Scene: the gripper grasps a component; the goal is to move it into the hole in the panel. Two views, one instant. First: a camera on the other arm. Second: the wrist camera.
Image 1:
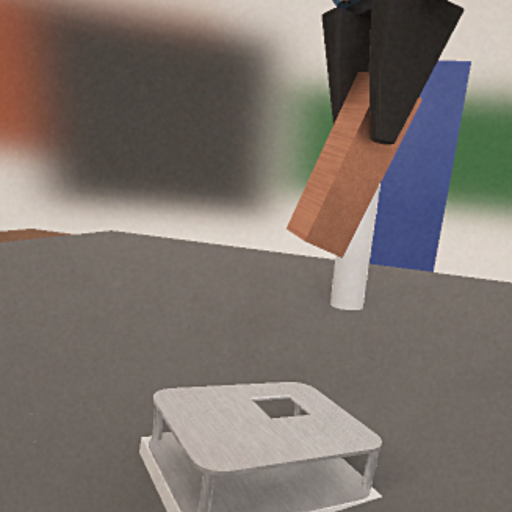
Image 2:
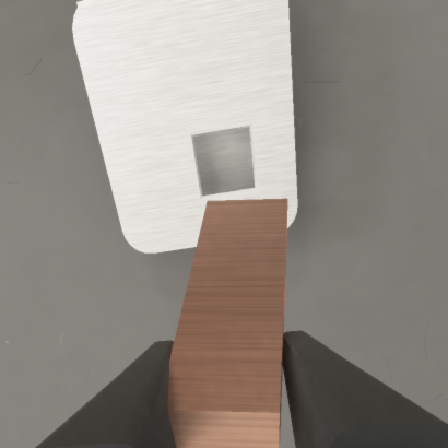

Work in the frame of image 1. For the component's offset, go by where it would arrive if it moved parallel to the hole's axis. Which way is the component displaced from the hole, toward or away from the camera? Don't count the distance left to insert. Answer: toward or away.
away
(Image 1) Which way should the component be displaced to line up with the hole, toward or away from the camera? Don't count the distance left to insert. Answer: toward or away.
toward
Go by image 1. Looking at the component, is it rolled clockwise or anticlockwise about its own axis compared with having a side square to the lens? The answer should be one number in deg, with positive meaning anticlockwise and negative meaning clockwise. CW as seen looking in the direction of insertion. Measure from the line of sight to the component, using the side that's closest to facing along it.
30
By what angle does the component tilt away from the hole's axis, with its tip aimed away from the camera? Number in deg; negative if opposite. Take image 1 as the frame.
0
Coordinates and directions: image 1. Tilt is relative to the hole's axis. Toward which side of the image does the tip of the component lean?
Left
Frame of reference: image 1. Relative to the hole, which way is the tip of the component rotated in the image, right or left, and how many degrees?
Left, 16 degrees
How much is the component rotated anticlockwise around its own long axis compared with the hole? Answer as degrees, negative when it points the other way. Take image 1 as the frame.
-4
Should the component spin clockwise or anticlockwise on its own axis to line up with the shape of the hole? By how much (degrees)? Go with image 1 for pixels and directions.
anticlockwise, 4 degrees
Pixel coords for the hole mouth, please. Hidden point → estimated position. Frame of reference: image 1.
(281, 405)
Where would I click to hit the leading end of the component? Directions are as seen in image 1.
(313, 243)
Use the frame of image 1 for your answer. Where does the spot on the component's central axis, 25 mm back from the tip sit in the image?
(336, 196)
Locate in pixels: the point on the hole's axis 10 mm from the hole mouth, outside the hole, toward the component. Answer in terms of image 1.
(284, 388)
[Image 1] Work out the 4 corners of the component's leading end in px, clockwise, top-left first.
(285, 228), (321, 244), (342, 258), (304, 241)
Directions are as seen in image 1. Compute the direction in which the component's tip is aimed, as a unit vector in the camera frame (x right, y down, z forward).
[-0.43, 0.86, 0.27]
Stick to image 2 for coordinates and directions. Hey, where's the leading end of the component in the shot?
(248, 236)
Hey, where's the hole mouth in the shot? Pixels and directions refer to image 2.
(225, 163)
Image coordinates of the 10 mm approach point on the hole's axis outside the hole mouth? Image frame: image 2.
(225, 168)
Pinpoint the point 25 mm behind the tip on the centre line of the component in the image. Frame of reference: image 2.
(242, 286)
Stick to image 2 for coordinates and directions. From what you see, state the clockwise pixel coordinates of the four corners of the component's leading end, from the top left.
(207, 200), (287, 198), (286, 268), (214, 269)
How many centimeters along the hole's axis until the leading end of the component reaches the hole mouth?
8.8 cm
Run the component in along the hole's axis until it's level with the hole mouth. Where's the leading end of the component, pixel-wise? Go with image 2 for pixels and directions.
(235, 175)
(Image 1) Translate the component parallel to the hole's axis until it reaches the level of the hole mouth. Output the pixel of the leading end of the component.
(286, 401)
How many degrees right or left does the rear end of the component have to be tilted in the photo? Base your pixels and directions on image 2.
7° right.
